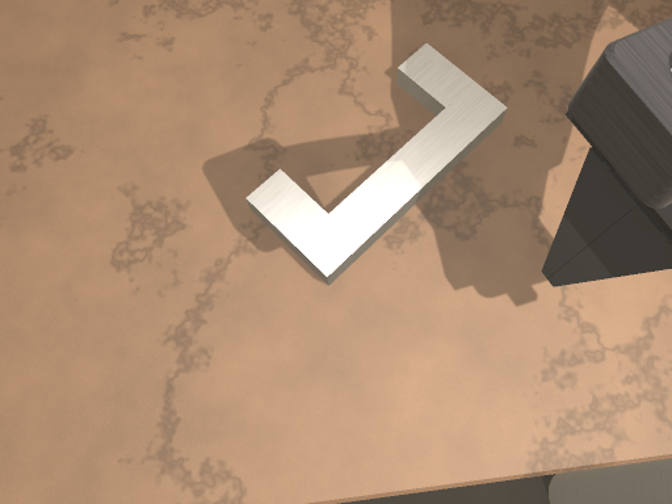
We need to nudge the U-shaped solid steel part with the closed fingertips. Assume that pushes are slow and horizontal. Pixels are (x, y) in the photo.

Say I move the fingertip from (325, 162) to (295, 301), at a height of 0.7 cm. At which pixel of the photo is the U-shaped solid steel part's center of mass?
(390, 167)

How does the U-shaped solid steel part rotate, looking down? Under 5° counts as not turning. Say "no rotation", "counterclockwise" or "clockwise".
counterclockwise
